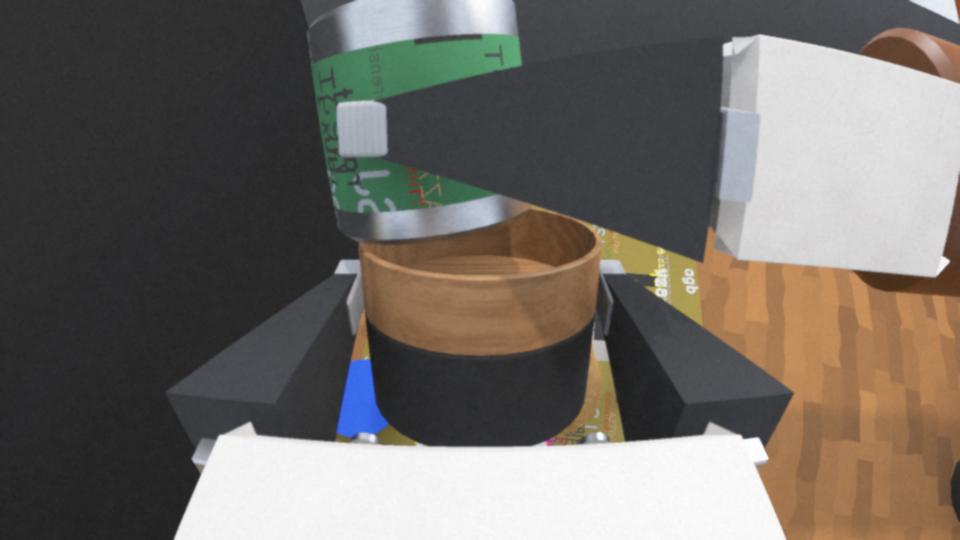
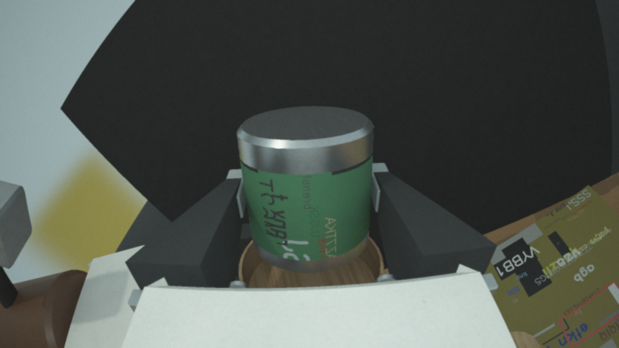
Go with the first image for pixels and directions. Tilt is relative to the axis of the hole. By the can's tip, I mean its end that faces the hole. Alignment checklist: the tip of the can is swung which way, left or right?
right
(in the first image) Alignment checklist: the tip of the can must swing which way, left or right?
left
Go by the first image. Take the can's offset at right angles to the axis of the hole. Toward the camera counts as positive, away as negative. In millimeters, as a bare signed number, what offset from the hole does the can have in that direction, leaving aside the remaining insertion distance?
-3.2
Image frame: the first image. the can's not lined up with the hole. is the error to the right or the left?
to the left
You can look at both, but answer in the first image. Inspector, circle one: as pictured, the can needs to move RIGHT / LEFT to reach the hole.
Right
